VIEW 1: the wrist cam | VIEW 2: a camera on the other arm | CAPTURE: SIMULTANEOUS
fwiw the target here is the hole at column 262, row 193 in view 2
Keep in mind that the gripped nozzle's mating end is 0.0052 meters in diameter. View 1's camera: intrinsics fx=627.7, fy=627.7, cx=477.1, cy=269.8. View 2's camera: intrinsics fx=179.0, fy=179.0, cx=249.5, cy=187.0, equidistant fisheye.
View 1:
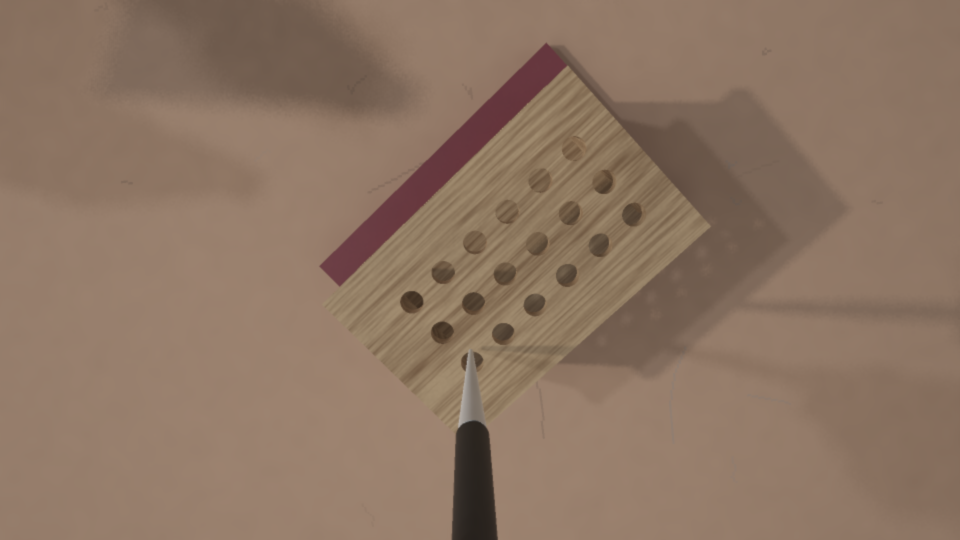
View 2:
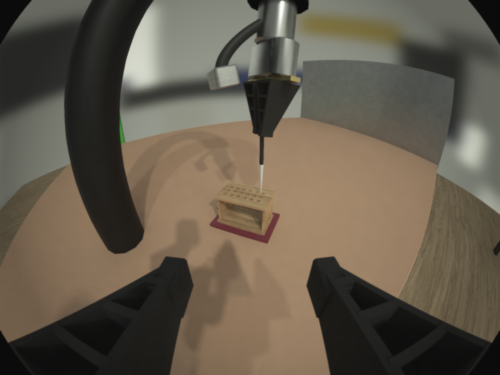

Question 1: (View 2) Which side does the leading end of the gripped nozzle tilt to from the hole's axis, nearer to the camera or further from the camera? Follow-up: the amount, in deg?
1° nearer

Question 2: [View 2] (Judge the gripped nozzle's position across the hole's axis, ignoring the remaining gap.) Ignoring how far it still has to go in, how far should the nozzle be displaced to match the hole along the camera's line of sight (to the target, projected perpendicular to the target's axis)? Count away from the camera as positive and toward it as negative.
+2 mm

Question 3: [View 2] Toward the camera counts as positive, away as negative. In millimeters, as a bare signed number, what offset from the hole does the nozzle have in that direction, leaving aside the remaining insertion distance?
2

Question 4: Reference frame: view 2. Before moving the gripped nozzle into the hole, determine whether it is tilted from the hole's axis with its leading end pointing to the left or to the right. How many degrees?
1° right

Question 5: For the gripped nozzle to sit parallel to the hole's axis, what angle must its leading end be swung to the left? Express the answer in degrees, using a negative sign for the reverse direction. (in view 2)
1
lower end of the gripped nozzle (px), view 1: (470, 351)
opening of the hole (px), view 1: (472, 362)
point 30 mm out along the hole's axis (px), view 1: (471, 411)
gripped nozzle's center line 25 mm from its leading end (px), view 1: (471, 389)
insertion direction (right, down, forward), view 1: [0.00, -0.19, 0.98]
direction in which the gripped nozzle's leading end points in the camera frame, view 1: [-0.02, -0.18, 0.98]
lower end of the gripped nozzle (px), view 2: (260, 192)
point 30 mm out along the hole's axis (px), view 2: (263, 176)
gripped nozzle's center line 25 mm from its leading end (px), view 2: (261, 177)
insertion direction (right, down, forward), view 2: [0.00, 0.86, 0.50]
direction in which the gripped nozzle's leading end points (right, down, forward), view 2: [0.01, 0.87, 0.49]
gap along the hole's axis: 3 mm
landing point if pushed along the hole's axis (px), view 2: (260, 194)
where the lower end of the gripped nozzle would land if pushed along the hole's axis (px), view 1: (470, 347)
